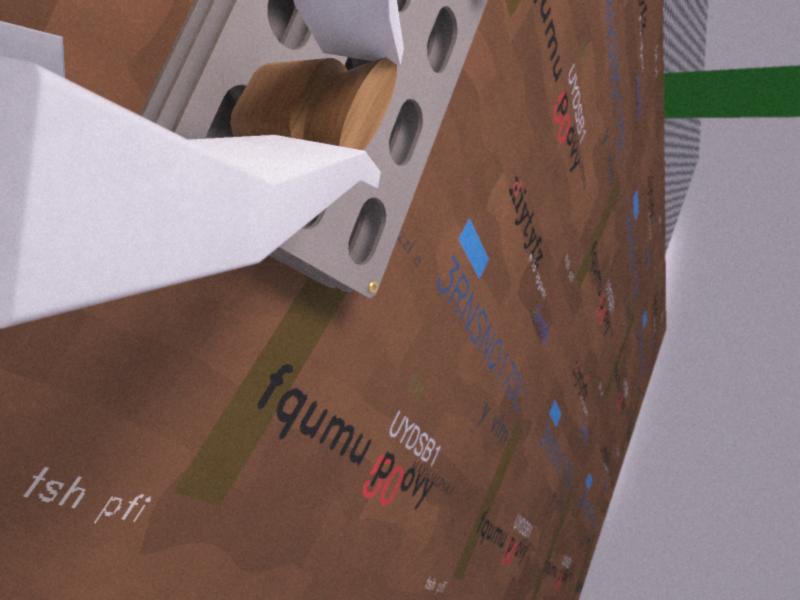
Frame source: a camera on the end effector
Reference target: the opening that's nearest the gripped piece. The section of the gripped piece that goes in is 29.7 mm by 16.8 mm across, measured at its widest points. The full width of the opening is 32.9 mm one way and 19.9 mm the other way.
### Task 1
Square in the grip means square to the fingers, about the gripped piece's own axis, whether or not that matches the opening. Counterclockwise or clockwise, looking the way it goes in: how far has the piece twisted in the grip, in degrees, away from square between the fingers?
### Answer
clockwise, 21 degrees
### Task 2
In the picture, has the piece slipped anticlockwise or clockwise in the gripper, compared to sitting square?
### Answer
clockwise
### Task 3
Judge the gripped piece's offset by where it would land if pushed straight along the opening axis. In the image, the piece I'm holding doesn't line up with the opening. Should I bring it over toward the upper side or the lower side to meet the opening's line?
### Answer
lower
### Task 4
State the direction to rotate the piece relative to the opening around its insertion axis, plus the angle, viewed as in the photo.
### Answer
counterclockwise, 5°
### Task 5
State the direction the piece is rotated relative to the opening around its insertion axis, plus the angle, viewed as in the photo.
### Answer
clockwise, 5°
